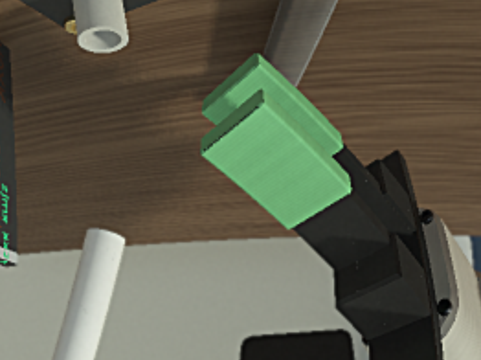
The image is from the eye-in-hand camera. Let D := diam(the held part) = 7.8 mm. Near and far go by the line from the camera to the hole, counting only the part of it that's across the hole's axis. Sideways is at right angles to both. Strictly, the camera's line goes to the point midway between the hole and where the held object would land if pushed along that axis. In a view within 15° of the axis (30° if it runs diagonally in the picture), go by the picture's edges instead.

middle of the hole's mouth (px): (103, 40)
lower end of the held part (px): (106, 235)
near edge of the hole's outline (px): (102, 30)
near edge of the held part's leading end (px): (105, 230)
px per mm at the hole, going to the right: 4.5
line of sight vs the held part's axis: 75 deg
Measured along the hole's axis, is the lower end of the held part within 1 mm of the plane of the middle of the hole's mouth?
no
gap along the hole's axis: 45.0 mm
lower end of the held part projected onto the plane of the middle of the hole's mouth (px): (89, 38)
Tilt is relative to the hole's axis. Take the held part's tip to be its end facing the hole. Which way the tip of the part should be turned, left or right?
It should be turned to the left.
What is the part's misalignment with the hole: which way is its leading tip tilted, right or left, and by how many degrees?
Right, 16 degrees
